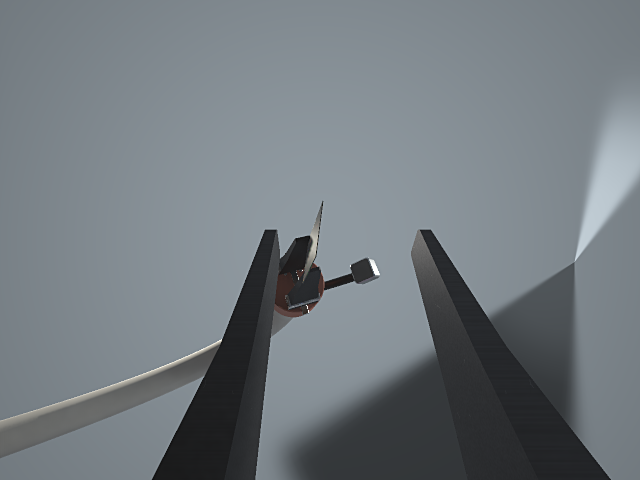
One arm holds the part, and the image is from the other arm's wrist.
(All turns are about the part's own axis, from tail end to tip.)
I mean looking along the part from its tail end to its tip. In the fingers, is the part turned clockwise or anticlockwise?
anticlockwise

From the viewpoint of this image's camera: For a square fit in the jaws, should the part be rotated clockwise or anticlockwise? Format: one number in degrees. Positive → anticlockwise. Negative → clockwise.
25
